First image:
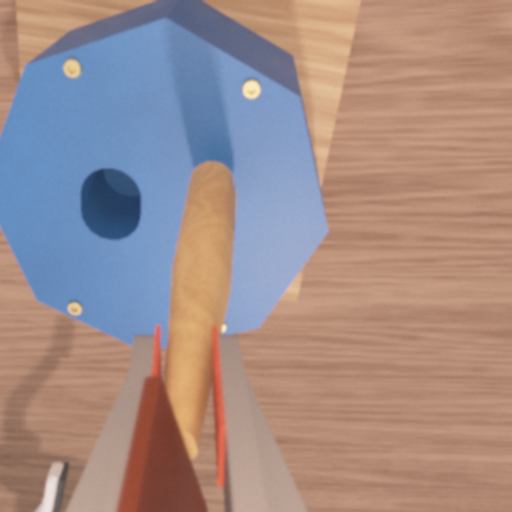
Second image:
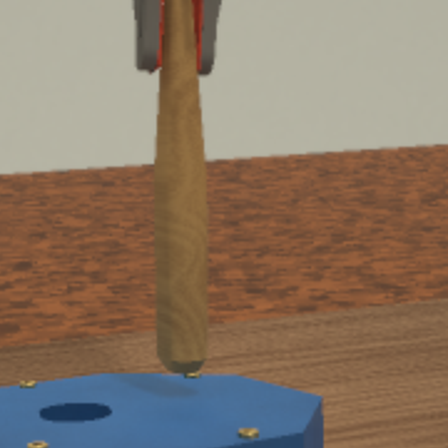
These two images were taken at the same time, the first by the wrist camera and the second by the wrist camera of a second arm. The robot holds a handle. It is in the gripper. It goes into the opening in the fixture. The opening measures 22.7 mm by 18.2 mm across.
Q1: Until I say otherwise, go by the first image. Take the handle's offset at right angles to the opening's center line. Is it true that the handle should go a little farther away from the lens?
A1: Yes
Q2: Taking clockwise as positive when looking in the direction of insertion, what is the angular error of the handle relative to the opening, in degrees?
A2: -19°
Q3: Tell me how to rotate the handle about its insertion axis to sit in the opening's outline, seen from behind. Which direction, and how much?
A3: Clockwise, 19 degrees
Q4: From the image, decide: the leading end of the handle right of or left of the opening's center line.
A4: right
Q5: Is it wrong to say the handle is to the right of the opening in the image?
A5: No
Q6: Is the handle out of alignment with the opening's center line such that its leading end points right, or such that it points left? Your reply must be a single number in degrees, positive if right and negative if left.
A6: -1
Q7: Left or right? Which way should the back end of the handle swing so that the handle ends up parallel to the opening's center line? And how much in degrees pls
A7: 1° left
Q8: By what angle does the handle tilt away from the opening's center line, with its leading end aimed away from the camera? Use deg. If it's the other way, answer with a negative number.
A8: -2
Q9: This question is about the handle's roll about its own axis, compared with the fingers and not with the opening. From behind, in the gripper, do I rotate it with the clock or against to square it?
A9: with
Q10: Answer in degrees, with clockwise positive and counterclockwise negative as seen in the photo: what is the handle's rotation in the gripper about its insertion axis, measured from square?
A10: -14°
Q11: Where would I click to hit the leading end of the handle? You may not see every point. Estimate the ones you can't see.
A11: (214, 183)
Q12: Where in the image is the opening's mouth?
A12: (110, 205)
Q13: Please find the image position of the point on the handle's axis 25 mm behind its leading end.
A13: (208, 225)
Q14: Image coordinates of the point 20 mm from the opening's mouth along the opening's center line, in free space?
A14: (97, 234)
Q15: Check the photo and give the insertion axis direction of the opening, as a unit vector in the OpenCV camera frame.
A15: [0.10, -0.57, 0.82]
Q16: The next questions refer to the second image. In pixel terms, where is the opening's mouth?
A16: (75, 412)
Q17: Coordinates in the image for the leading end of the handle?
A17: (182, 370)
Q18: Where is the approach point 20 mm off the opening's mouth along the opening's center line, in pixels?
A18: (71, 334)
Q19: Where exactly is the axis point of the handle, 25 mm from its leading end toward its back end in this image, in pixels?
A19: (181, 277)
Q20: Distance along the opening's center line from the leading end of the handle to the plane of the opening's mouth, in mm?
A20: 6.8 mm
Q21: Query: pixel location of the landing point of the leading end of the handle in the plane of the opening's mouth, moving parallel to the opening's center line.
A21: (183, 395)
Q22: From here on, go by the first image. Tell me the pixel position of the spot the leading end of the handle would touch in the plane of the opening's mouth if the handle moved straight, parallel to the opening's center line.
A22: (215, 175)
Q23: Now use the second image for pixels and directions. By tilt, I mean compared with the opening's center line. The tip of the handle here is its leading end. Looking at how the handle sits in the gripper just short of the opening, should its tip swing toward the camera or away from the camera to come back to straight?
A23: Its tip should swing 2° toward the camera.
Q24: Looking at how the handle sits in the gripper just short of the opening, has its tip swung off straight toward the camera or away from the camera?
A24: Its tip has swung 2° away from the camera.
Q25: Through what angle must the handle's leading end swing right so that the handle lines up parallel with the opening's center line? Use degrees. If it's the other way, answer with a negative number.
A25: 1
